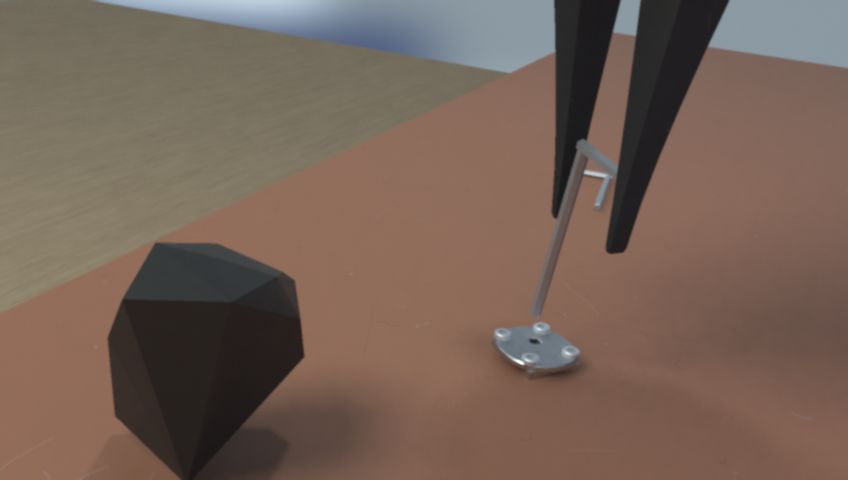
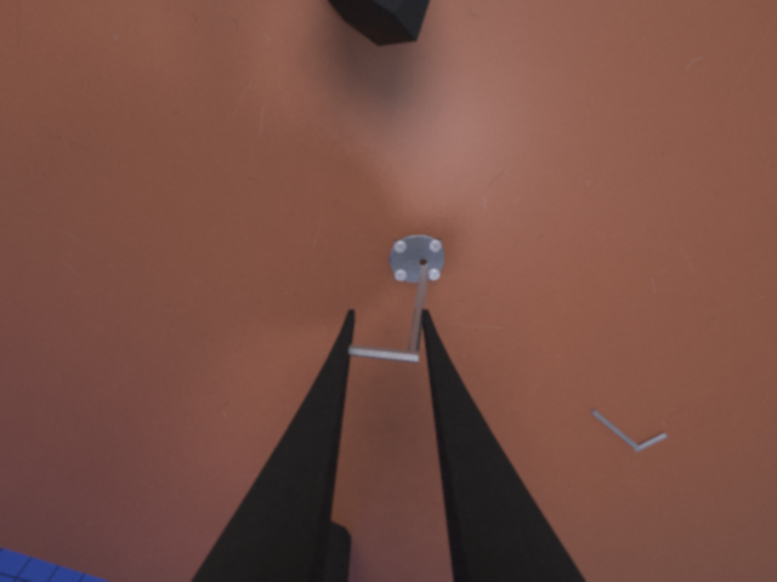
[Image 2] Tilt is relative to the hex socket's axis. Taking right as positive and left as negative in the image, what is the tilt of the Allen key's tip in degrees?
9°
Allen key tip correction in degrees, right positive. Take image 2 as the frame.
-9
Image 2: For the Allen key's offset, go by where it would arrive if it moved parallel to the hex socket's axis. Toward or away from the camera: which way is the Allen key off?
Toward the camera
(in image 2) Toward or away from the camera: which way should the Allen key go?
Away from the camera
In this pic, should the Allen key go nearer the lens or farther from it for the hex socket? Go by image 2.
Farther
